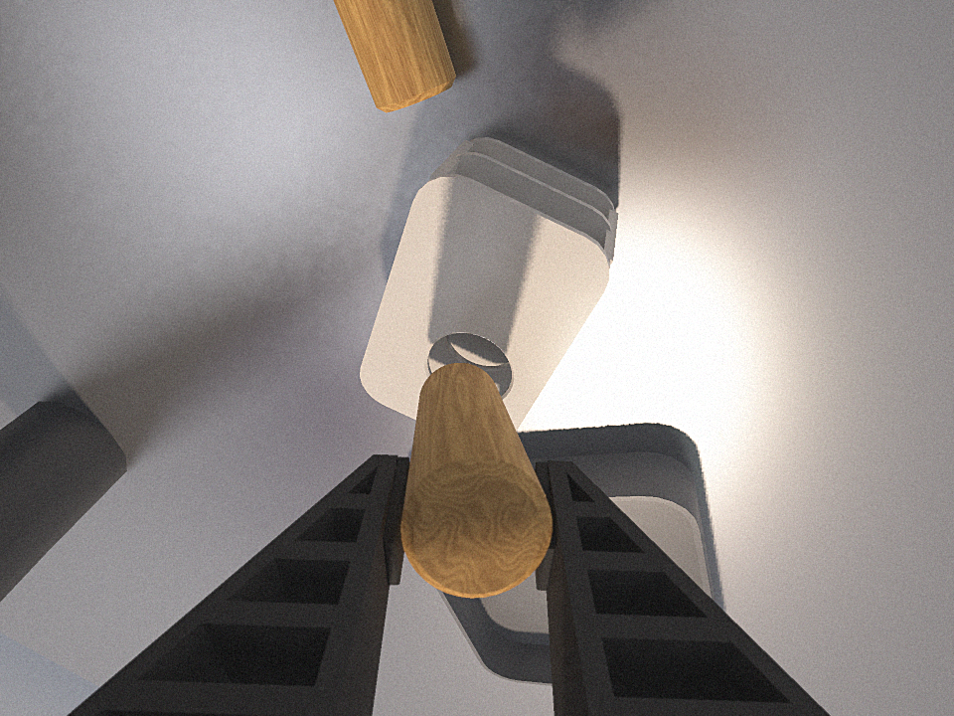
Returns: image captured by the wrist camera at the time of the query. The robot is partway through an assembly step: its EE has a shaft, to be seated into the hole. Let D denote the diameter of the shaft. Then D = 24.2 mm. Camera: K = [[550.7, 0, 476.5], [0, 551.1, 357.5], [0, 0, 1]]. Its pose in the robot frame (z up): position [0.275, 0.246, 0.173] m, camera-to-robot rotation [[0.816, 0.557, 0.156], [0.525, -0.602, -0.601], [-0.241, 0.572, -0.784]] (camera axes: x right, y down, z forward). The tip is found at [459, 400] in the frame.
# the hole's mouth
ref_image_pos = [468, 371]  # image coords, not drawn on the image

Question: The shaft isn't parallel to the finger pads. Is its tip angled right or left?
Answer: left

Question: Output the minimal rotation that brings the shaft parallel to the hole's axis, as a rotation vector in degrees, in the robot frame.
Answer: [31, 0, 0]

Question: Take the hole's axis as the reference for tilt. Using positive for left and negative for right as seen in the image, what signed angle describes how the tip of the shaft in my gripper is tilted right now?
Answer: 7°

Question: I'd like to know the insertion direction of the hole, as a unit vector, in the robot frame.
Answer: [0.00, 0.00, -1.00]

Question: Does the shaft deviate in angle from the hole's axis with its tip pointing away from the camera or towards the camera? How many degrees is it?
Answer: 30° away

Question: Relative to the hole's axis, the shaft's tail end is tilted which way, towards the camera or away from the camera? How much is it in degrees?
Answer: 30° towards

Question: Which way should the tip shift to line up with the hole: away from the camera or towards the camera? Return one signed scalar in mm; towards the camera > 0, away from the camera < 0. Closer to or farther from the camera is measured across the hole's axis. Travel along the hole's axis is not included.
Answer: 2.5

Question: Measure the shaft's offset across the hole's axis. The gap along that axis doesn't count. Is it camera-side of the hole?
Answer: No.

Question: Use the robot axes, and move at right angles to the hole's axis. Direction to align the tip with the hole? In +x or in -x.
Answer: -x

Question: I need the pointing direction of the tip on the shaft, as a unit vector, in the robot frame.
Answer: [0.00, -0.52, -0.86]

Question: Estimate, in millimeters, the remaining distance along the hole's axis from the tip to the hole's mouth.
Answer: 11.4 mm

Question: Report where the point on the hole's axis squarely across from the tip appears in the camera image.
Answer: [458, 393]

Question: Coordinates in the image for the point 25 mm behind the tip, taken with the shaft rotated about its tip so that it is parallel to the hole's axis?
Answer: [434, 459]

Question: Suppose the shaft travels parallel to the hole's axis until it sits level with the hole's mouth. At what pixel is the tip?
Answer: [468, 378]
